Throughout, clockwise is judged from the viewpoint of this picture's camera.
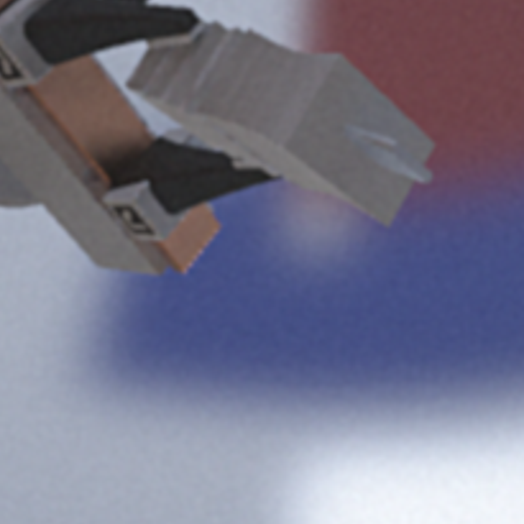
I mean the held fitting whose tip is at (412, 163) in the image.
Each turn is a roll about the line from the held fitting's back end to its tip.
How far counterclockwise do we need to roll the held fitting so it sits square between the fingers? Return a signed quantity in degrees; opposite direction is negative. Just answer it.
-19.0
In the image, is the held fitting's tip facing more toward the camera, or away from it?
toward
